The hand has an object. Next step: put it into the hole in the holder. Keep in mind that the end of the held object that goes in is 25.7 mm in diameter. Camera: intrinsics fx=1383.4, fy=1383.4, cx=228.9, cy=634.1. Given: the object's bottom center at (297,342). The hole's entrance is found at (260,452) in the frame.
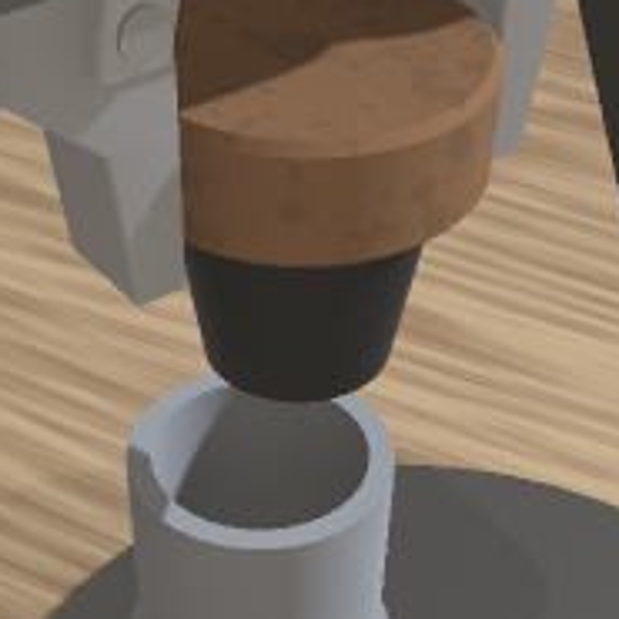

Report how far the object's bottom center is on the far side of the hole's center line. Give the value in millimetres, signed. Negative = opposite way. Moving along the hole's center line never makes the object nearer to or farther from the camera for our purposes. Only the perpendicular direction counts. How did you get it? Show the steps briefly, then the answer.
Bottom at (297,342), hole at (260,452)
Gap along the axis ≈ 18.1 mm
Pushed straight in, it lands at (293,466)
Its miss has a component of 13.4 px to the near side
Scale that way ≈ 5.7 px/mm
Offset = 13.4 / 5.7 = 2.4 mm
Answer: -2.4
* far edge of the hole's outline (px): (262,382)
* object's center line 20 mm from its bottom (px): (302,175)
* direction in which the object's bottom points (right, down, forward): [0.01, 0.66, 0.75]
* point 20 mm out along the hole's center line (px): (260,314)
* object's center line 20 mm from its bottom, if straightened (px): (301,176)
